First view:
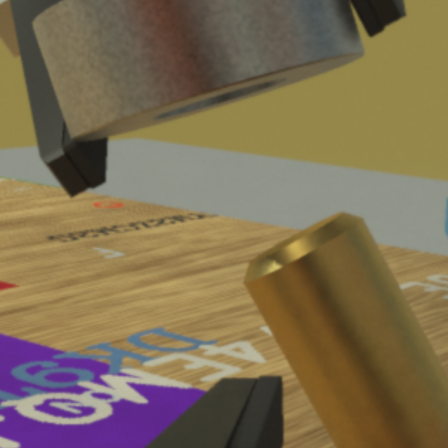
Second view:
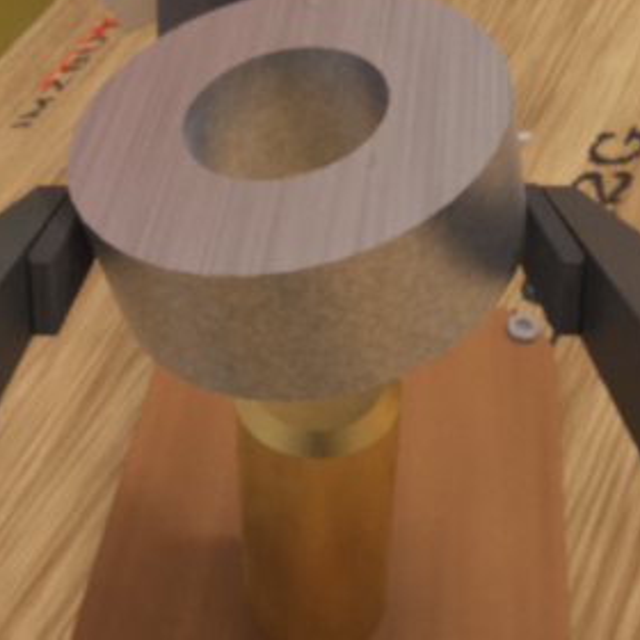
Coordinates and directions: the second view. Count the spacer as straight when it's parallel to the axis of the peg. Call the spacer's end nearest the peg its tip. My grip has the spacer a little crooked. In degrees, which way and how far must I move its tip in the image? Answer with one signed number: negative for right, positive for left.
11°
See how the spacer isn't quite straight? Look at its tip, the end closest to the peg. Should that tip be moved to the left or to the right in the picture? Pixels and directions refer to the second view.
Left
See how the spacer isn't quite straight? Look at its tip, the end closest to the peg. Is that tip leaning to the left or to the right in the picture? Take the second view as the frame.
Right
